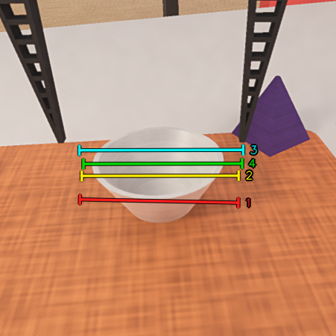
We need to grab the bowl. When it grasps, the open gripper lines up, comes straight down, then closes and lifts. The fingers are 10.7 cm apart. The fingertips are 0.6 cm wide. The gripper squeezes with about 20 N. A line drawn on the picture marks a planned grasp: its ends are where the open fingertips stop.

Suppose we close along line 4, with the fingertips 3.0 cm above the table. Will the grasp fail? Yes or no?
No
